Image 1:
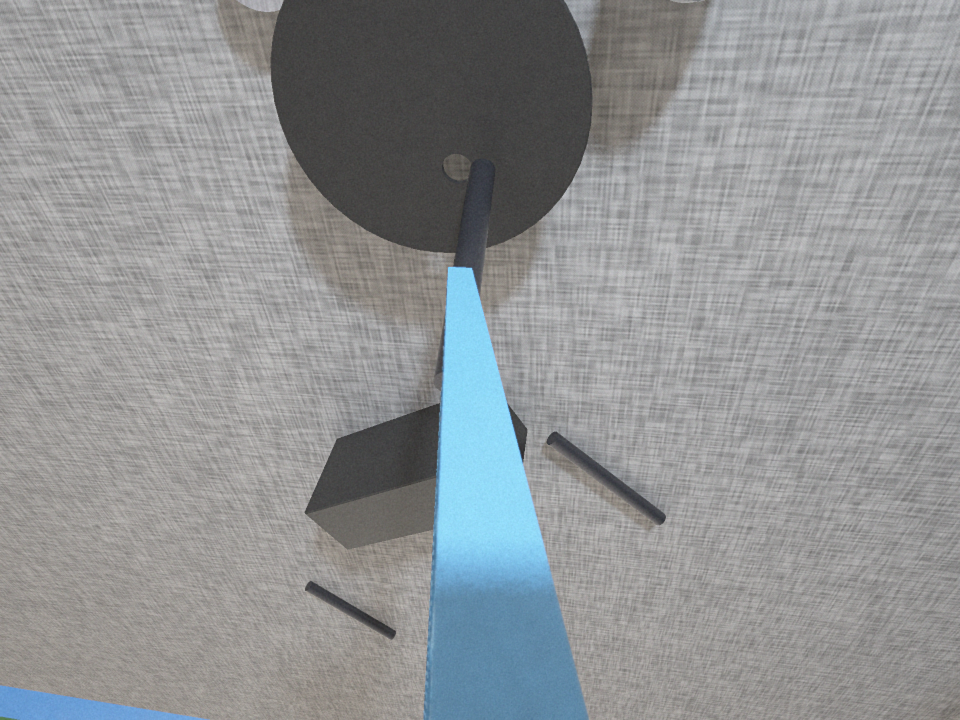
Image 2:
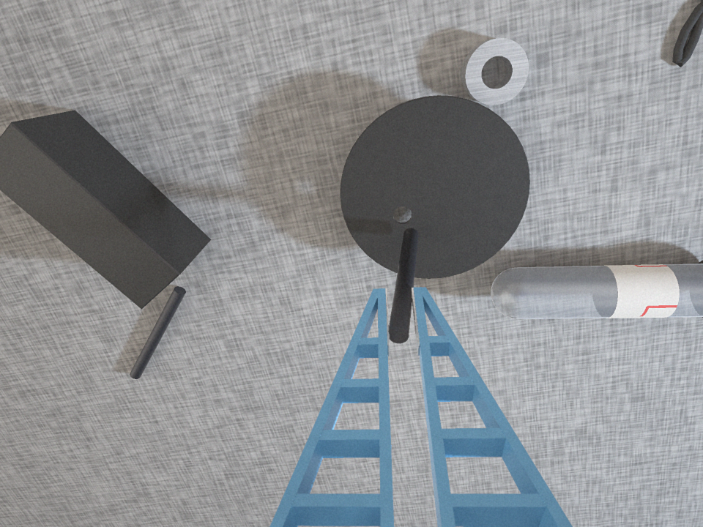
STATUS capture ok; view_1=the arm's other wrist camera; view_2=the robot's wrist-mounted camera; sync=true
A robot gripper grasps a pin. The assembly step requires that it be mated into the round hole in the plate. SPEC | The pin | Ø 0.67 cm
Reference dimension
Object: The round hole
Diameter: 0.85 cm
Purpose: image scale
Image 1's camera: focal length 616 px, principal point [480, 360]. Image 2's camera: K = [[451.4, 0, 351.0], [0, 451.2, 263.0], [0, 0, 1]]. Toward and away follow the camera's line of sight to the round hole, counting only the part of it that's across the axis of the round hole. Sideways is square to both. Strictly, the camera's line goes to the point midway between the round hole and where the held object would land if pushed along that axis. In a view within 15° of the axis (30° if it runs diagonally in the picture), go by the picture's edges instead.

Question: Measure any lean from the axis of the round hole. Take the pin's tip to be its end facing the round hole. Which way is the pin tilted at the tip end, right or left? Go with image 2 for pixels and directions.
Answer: Right
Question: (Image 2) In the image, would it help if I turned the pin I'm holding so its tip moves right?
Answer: No
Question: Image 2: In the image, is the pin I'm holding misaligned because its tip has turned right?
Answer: Yes
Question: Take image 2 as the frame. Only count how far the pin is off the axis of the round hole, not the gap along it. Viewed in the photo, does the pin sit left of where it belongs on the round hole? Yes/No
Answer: No
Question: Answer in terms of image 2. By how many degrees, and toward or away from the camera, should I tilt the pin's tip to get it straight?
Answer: 3.8 degrees, away from the camera.
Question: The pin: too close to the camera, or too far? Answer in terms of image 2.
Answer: Too far
